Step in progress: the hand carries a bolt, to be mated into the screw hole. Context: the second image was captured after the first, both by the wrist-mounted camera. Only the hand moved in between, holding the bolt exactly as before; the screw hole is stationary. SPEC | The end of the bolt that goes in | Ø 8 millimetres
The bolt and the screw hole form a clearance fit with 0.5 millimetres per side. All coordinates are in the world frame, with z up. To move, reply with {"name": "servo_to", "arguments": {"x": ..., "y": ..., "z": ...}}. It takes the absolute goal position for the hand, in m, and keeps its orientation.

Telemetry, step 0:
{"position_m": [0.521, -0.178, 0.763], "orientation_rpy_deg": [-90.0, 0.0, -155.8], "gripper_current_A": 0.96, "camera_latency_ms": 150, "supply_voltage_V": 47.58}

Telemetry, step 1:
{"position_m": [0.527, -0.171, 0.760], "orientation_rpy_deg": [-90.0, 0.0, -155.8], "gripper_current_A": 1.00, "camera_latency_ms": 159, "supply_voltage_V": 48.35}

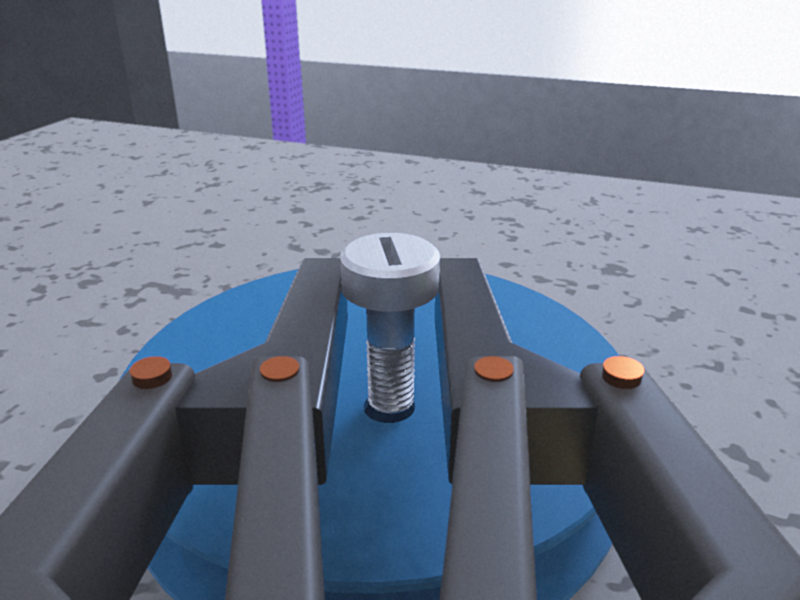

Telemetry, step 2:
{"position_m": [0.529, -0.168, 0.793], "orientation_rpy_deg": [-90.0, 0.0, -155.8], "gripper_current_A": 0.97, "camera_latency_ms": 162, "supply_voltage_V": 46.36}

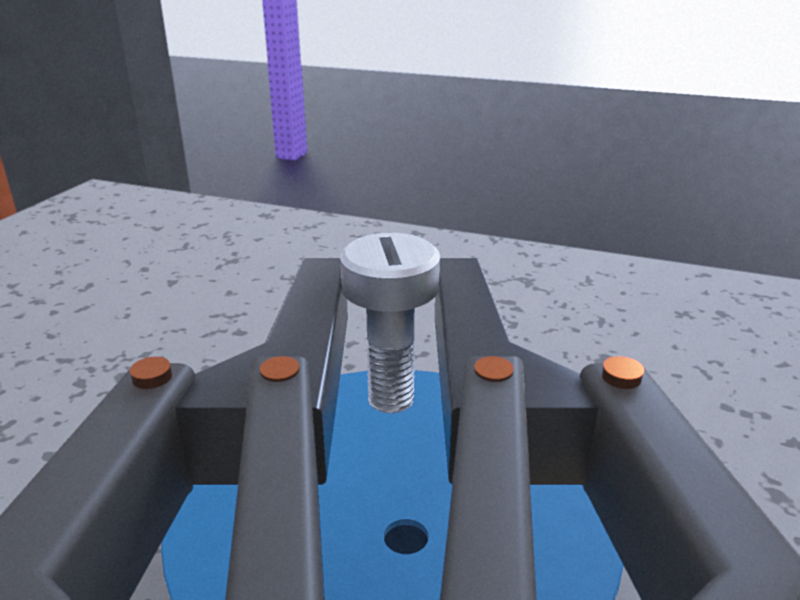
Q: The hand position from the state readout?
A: [0.529, -0.168, 0.793]

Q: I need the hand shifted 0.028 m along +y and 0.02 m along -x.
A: {"name": "servo_to", "arguments": {"x": 0.509, "y": -0.140, "z": 0.793}}
